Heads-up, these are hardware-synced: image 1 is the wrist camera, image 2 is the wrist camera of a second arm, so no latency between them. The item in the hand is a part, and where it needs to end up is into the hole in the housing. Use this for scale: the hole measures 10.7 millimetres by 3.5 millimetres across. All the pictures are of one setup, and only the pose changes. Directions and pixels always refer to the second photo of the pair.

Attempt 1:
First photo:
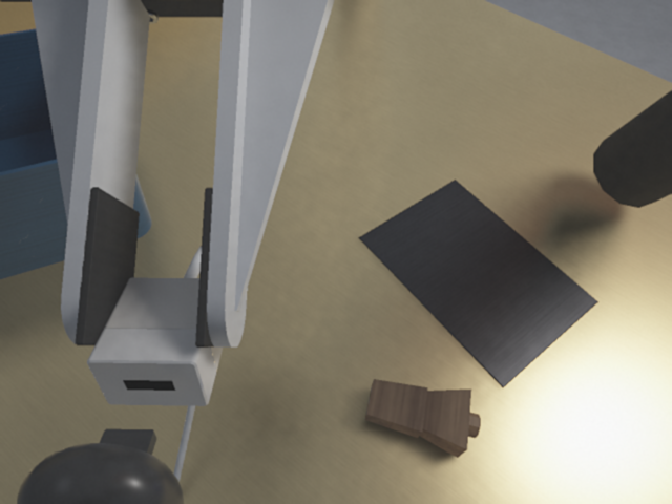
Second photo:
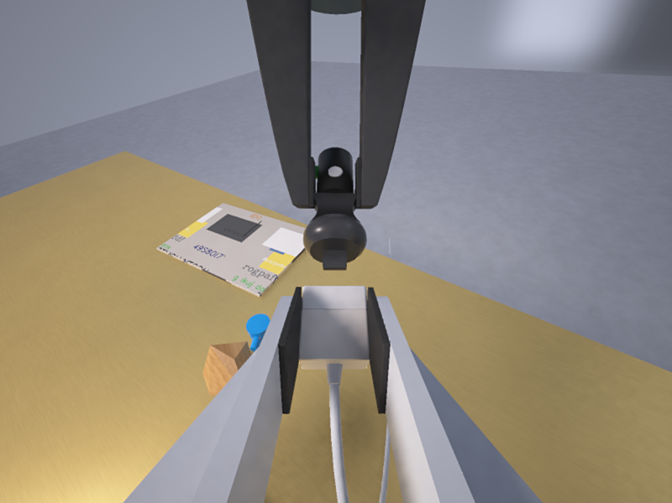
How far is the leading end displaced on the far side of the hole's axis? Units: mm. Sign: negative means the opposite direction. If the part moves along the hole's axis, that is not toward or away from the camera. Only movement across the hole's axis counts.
0.0
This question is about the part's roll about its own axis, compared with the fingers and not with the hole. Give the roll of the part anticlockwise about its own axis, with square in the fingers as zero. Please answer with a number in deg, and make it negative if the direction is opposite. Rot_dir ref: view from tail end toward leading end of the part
0
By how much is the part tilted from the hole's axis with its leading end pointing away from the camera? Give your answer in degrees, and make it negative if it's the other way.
0
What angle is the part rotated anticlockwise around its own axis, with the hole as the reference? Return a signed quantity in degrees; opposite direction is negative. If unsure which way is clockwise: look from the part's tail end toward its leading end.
0
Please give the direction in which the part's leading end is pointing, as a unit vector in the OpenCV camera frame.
[0.00, 0.85, -0.53]

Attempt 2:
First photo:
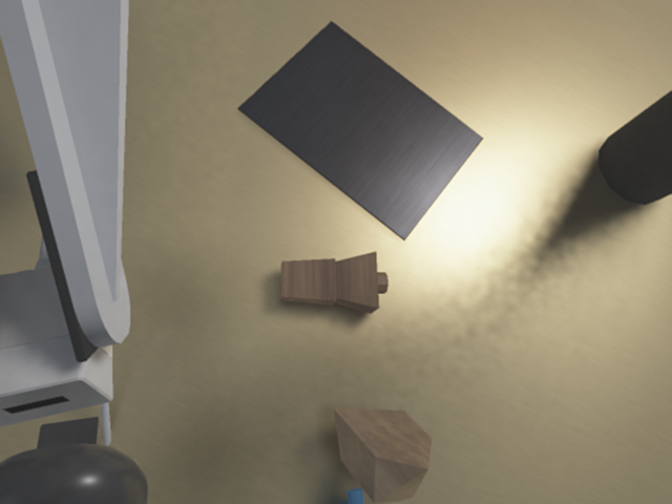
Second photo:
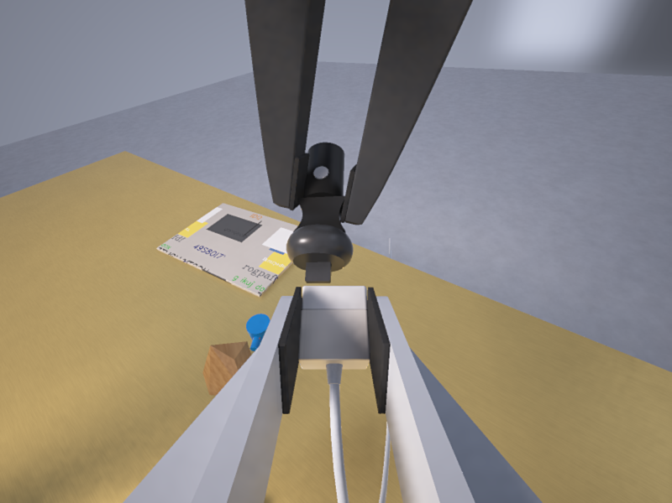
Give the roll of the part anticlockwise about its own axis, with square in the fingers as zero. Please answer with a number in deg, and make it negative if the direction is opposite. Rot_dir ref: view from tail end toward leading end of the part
-8
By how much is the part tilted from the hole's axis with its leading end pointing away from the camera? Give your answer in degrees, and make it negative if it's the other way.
8
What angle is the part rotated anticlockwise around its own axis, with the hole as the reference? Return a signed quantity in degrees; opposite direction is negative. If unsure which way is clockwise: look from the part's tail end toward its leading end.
-8
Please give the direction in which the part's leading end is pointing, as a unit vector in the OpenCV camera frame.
[-0.03, 0.91, -0.41]

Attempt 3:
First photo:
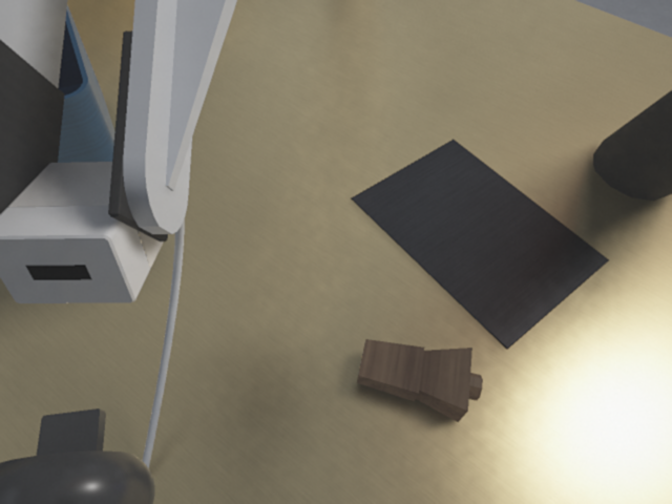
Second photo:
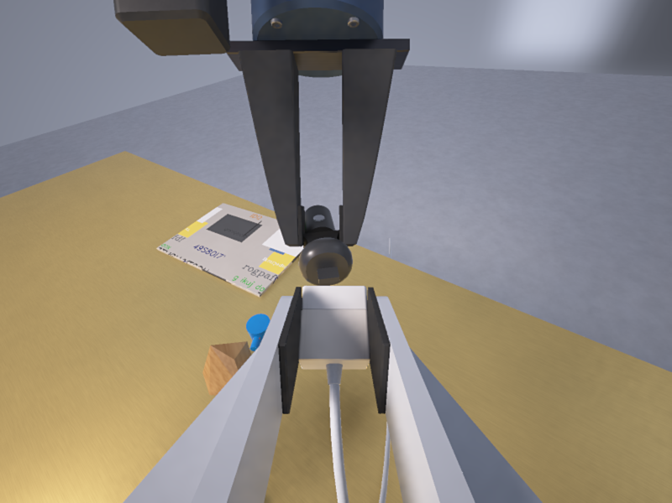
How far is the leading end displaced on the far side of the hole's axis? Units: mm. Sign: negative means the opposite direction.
19.0
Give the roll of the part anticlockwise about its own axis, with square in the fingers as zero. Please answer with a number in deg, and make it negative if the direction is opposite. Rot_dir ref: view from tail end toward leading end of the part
-2
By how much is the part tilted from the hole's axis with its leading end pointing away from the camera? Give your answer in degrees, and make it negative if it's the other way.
-23
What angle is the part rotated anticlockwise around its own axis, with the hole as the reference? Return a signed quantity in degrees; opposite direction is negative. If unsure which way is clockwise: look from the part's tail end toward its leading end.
-1
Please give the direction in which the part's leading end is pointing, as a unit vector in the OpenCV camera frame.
[0.14, 0.56, -0.81]

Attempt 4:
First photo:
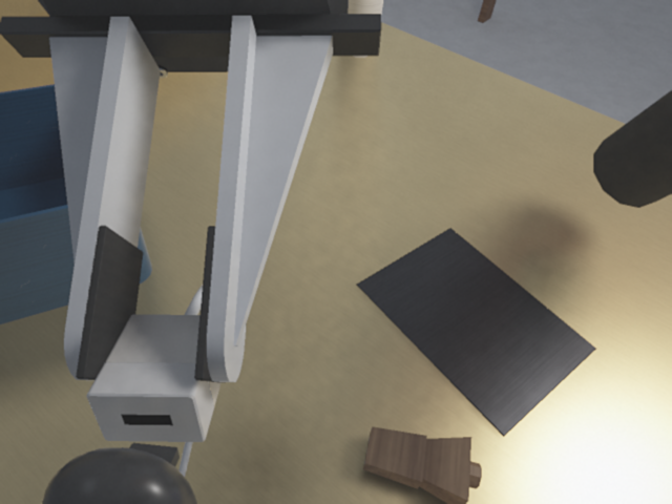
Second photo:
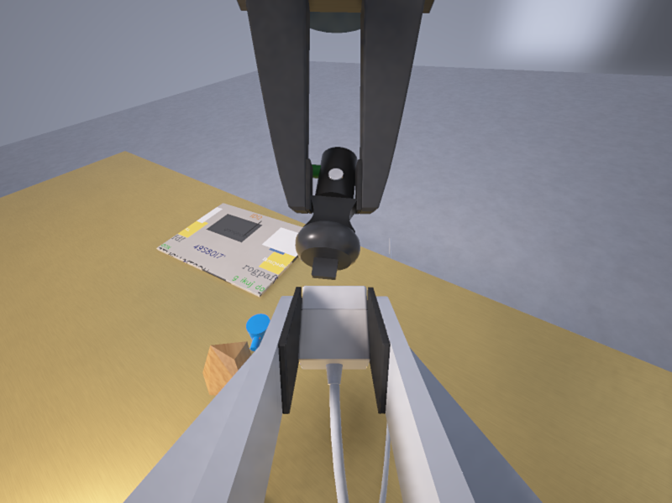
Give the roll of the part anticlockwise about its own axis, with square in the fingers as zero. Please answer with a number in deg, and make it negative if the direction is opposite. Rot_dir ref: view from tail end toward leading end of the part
0
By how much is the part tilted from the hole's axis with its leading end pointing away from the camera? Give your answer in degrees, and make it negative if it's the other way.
4
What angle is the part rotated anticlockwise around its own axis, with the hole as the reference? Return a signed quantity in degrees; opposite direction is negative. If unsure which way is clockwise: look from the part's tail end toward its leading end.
0
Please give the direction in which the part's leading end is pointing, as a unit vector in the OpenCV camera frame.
[-0.10, 0.87, -0.47]

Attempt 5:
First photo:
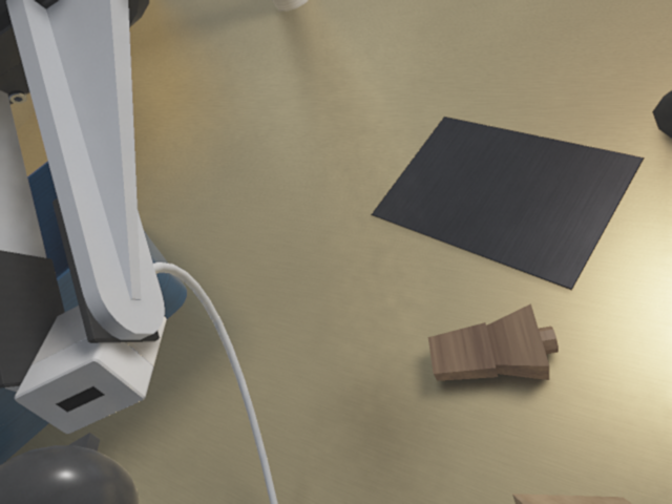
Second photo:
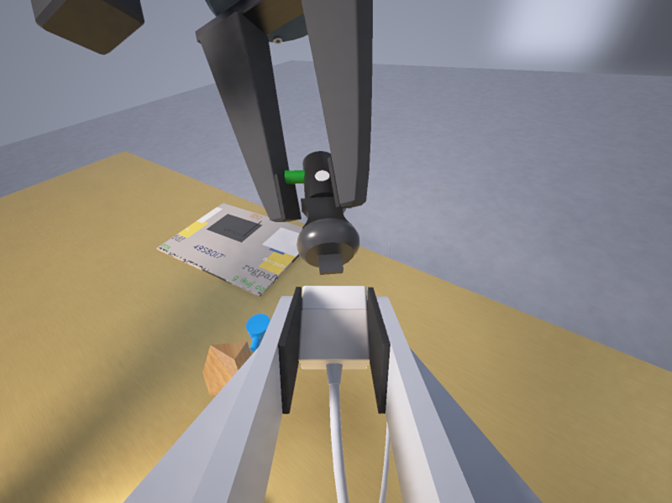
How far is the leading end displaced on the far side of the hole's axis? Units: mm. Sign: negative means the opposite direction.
2.3
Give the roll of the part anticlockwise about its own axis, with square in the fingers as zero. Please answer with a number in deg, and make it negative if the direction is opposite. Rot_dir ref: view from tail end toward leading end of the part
30
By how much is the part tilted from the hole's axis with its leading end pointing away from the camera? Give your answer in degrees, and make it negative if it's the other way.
1
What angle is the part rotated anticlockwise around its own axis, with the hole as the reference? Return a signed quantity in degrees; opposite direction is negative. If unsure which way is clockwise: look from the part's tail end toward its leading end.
2
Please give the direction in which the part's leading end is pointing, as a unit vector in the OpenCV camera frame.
[0.11, 0.85, -0.52]

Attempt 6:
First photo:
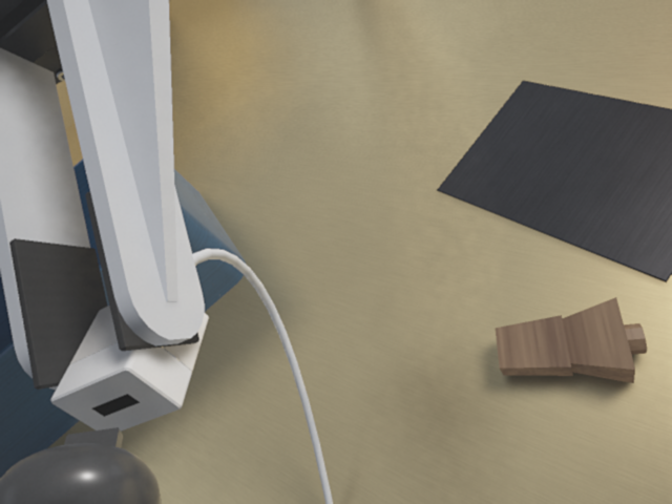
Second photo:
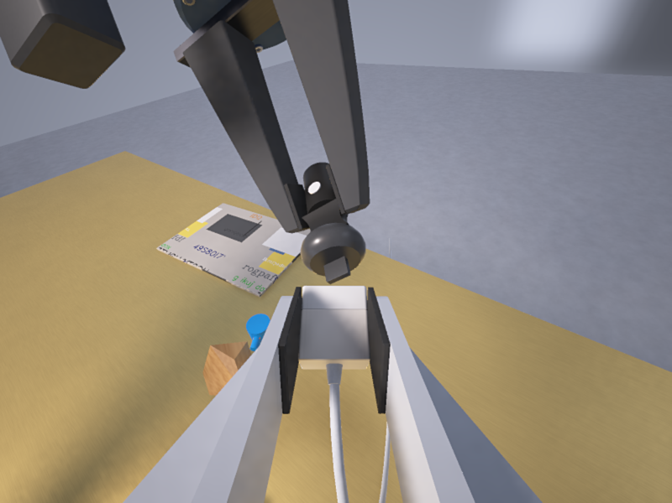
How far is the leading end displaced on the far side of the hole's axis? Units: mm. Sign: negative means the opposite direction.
-0.6
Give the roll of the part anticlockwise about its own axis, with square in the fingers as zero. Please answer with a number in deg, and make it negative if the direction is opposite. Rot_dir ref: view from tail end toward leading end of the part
0
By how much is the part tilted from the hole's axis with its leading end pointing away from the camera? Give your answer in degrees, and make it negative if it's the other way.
-5
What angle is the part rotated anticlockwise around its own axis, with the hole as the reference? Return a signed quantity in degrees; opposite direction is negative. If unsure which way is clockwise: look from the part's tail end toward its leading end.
-30
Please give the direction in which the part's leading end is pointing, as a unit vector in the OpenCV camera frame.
[0.15, 0.78, -0.60]
